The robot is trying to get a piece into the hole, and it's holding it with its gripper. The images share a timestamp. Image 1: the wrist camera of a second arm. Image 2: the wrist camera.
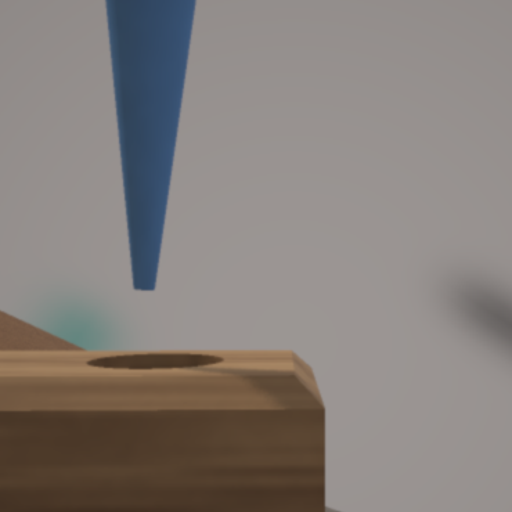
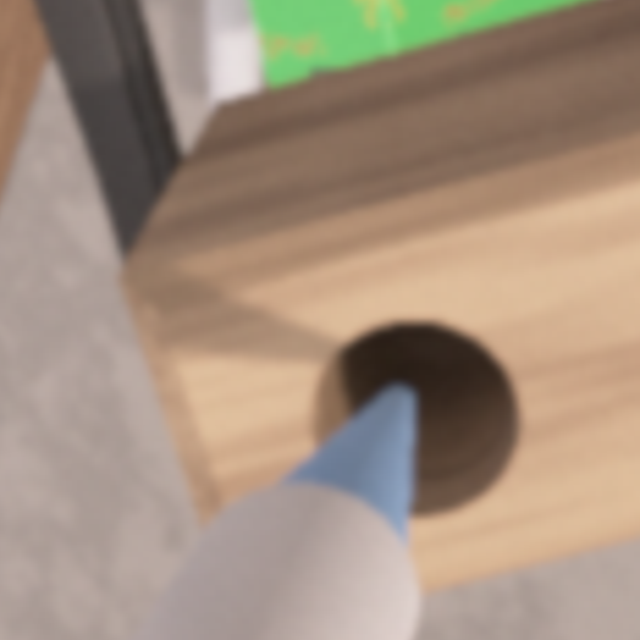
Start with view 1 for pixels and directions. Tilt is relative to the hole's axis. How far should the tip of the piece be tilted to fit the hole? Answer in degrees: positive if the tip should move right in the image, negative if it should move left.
+3°
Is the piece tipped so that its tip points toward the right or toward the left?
Its tip points toward the left.
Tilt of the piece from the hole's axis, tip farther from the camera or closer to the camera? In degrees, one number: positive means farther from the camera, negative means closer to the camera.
4
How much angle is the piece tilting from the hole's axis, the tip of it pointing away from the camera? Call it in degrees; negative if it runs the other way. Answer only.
4
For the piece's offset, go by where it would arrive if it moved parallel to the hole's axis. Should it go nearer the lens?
No
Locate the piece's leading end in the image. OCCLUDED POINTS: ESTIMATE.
(144, 289)
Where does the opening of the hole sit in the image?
(156, 360)
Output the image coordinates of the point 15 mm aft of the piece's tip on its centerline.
(148, 94)
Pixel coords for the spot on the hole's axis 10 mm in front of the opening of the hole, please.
(154, 242)
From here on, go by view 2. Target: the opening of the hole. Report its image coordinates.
(415, 419)
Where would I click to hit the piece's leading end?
(398, 402)
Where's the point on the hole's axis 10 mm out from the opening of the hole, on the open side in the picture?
(405, 482)
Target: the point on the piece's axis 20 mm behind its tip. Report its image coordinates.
(339, 519)
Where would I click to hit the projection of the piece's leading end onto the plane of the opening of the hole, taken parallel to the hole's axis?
(405, 366)
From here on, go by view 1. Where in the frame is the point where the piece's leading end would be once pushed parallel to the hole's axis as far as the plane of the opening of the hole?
(145, 365)
